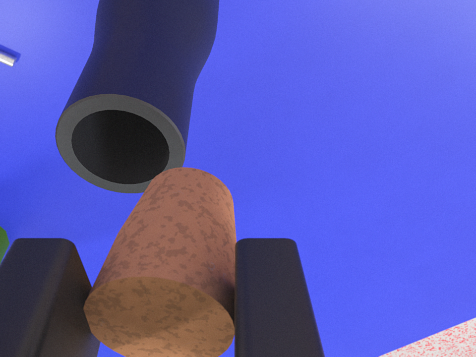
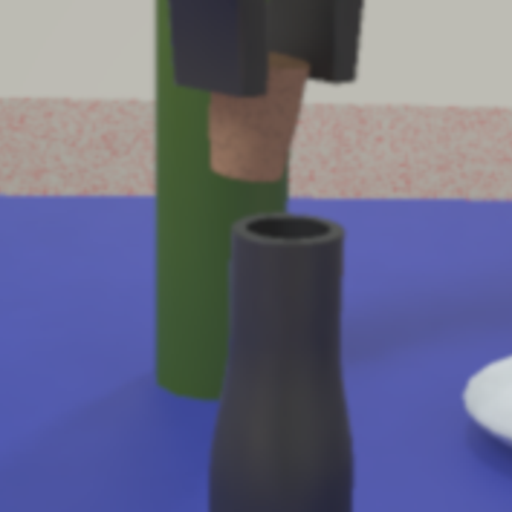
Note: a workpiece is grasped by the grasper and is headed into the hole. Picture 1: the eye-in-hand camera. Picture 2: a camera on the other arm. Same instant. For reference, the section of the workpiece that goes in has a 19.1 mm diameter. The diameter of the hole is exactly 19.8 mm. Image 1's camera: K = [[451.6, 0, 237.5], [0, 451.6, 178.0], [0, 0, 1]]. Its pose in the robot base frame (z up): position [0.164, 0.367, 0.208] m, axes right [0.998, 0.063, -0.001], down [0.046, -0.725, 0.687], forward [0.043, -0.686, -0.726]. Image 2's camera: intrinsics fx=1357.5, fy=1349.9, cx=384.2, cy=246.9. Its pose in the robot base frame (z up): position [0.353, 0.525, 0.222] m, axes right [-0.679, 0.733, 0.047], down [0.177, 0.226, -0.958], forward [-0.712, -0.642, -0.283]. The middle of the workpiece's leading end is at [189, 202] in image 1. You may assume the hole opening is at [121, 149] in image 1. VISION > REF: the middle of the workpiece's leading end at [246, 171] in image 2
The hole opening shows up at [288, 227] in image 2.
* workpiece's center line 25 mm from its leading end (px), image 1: [159, 325]
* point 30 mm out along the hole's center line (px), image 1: [84, 272]
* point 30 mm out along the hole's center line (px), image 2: [292, 100]
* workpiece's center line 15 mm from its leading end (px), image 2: [256, 104]
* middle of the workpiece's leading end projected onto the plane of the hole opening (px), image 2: [245, 241]
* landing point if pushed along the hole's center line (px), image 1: [195, 145]

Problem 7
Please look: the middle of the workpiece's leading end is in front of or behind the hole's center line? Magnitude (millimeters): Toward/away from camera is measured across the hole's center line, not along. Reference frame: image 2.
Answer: in front, 12.0 mm

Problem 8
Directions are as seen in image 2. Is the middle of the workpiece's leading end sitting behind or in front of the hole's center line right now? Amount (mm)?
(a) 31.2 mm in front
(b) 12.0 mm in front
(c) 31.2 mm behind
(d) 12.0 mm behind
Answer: b

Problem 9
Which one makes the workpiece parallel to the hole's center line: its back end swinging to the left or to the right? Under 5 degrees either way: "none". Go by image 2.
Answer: left

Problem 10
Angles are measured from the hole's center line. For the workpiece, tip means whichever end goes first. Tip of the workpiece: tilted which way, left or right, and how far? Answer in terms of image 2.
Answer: 7° to the left
